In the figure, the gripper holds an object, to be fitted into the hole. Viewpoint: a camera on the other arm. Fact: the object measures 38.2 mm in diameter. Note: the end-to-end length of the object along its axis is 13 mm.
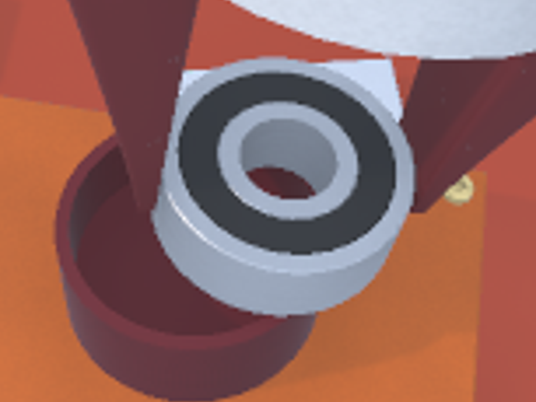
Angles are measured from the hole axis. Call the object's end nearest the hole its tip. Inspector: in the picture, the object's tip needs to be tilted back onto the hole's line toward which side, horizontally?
Right

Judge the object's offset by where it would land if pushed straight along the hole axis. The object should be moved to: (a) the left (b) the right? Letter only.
a

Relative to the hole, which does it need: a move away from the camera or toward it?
toward

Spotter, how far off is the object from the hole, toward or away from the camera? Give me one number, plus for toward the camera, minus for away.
-2.9 mm

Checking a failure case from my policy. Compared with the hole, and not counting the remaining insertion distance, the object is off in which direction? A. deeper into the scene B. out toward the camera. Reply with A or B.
A
